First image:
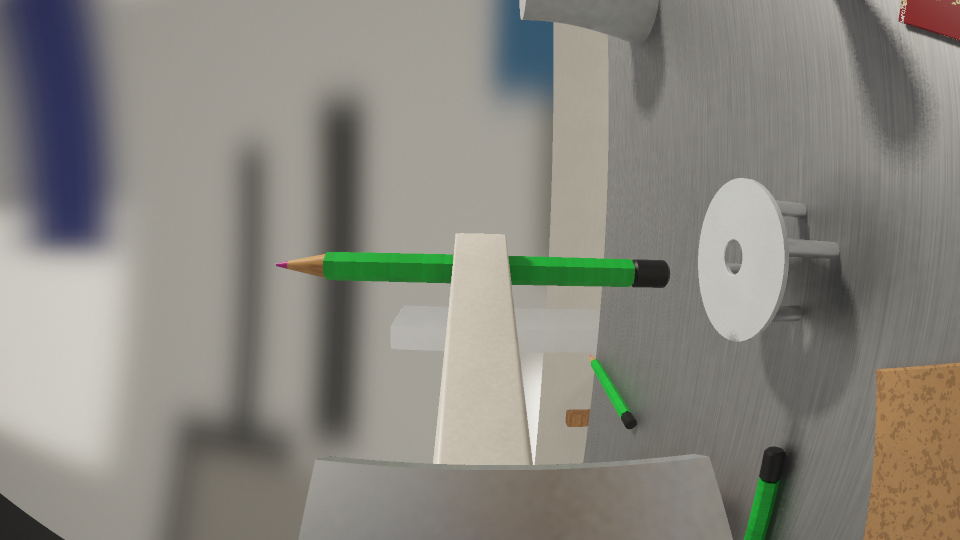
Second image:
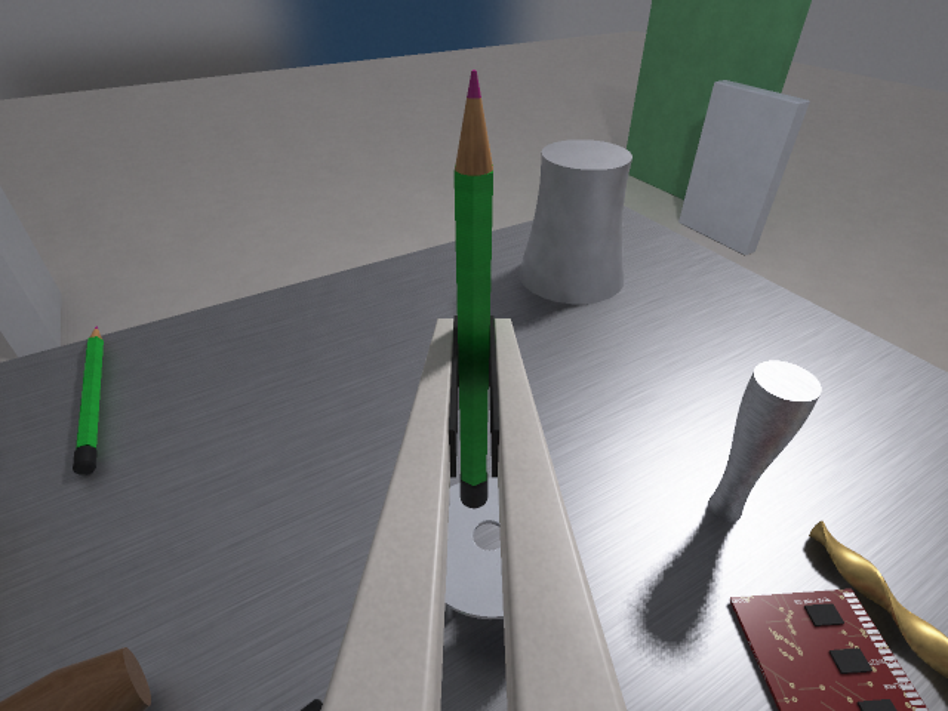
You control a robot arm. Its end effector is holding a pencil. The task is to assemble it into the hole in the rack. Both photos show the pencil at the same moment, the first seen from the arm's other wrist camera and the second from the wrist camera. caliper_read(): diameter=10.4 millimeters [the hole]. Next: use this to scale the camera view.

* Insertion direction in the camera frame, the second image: [0.00, 0.78, 0.63]
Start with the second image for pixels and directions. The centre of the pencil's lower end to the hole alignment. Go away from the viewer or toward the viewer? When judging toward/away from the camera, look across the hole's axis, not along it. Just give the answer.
Away
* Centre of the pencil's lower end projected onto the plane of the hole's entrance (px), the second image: (474, 542)
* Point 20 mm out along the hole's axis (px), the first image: (675, 255)
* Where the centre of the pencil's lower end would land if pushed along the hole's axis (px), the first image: (730, 275)
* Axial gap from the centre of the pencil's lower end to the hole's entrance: 22.4 mm
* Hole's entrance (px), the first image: (732, 257)
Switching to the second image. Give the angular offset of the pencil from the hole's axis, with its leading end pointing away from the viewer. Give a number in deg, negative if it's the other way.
0
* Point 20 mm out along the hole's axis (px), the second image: (490, 496)
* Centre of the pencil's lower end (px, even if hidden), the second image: (474, 499)
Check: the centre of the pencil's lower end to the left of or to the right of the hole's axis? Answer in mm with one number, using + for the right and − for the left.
-4.8
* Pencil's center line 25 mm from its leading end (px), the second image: (474, 439)
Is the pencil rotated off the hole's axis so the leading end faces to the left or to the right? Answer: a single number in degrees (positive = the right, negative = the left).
0
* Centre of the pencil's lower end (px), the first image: (666, 274)
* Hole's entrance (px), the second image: (489, 535)
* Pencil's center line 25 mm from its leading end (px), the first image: (582, 272)
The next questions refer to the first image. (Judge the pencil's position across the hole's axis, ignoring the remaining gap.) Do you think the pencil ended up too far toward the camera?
No
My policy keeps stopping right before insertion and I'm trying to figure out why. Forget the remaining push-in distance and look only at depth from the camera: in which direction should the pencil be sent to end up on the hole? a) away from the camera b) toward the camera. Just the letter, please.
b
